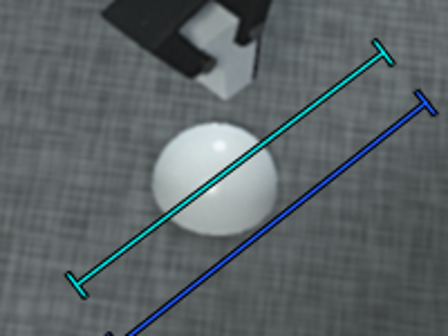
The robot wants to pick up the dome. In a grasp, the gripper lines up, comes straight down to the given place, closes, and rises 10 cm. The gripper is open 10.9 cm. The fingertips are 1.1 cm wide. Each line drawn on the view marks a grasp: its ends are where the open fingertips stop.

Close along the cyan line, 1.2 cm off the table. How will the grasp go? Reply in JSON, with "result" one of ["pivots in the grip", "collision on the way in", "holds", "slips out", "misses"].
{"result": "slips out"}
